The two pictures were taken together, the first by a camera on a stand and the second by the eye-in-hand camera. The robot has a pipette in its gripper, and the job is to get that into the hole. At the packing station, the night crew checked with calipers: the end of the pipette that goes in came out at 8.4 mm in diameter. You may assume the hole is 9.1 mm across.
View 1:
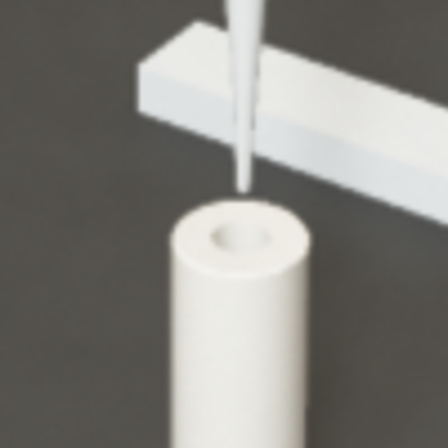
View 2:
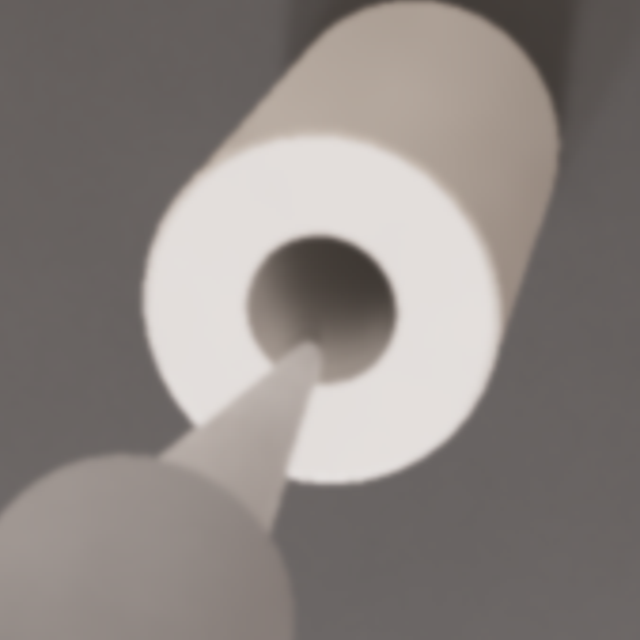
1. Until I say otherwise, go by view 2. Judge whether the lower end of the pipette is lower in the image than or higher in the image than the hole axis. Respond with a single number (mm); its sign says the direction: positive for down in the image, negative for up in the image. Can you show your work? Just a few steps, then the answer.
Tip at (308, 358), hole at (321, 310)
Gap along the axis ≈ 9.3 mm
Pushed straight in, it lands at (328, 321)
Its miss has a component of 11.6 px down in the image
Scale that way ≈ 16.79 px/mm
Offset = 11.6 / 16.79 = 0.7 mm
Final answer: 0.7
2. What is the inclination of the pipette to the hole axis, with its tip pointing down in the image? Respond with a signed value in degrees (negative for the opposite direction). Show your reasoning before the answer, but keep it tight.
Tip at (308, 358)
50 mm back along its center line: (153, 585)
If it were straight, that would be at (154, 630)
The difference has a component of 45.3 px up in the image
At about 22.59 px/mm, that's 45.3 / 22.59 = 2.0 mm
Its back end leans asin(2.0 / 50) = 2° that way, so its tip points down in the image
Final answer: 2
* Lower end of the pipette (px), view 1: (243, 188)
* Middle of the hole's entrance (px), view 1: (240, 237)
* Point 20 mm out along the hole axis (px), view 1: (241, 126)
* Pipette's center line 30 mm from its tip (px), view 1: (245, 14)
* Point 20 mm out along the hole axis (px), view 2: (274, 392)
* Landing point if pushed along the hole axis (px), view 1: (243, 239)
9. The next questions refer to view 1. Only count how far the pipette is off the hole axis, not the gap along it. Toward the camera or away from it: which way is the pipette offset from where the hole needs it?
Toward
